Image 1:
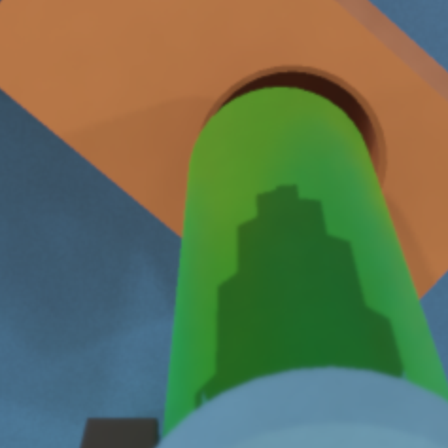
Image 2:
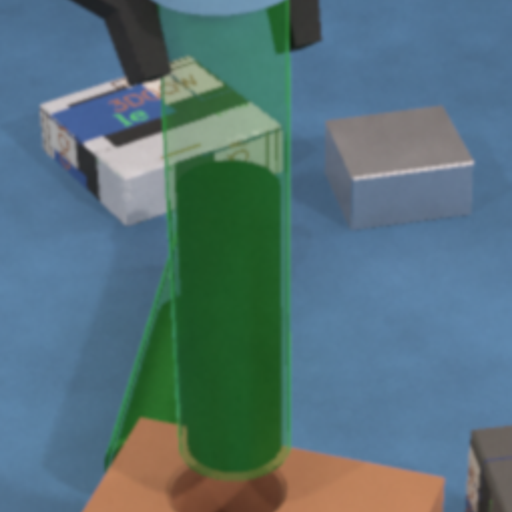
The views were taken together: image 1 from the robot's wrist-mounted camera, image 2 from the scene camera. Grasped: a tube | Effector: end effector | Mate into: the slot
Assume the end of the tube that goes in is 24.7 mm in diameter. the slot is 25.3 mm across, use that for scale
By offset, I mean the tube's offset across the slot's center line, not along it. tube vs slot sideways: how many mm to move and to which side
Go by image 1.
2.0 mm, right

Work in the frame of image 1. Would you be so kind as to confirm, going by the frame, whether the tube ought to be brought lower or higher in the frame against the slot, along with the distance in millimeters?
Lower, 0.7 mm

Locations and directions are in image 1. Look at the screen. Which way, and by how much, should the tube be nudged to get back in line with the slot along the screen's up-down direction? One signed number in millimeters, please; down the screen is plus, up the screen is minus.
+0.7 mm

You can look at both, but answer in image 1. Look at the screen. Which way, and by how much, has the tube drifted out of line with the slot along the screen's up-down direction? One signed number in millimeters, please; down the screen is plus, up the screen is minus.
-0.7 mm
